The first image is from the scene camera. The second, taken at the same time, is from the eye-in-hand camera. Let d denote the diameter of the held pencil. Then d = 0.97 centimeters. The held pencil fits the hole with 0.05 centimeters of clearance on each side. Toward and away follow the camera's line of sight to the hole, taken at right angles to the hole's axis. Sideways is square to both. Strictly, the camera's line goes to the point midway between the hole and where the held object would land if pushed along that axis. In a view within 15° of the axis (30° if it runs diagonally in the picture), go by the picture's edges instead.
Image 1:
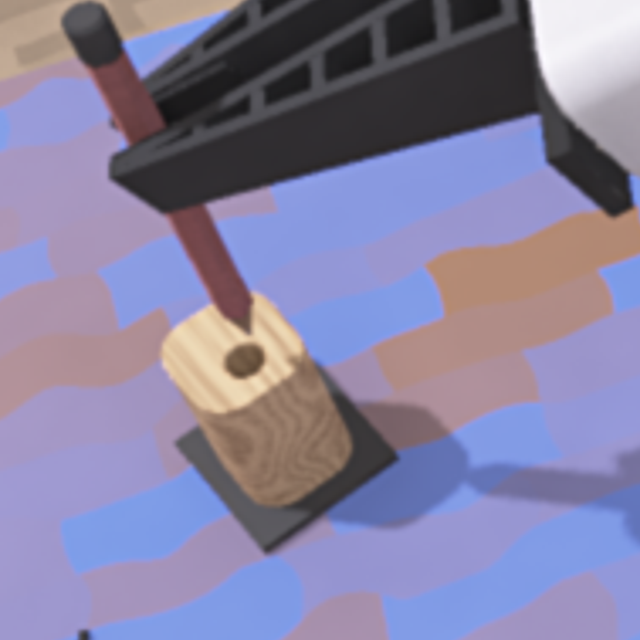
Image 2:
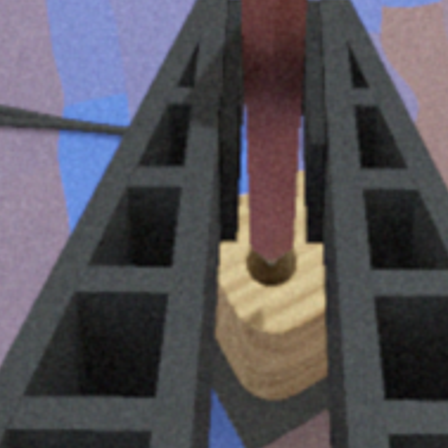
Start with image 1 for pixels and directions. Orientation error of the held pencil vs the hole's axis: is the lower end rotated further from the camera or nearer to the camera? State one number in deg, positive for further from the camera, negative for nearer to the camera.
0
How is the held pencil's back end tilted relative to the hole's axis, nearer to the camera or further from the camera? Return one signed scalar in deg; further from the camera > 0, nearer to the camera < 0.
0
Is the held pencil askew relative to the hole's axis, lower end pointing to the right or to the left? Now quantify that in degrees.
0 degrees
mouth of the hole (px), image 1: (245, 360)
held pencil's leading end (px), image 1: (250, 334)
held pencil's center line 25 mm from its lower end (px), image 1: (221, 278)
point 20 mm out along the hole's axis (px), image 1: (222, 317)
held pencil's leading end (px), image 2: (271, 262)
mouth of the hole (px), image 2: (271, 261)
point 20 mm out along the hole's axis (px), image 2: (271, 223)
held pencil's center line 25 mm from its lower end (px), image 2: (272, 210)
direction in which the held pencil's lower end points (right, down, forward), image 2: [0.00, 0.56, 0.83]
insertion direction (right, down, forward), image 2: [0.00, 0.56, 0.83]
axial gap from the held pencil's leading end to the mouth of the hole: 10.7 mm
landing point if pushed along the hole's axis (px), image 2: (271, 281)
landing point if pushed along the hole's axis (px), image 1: (262, 356)
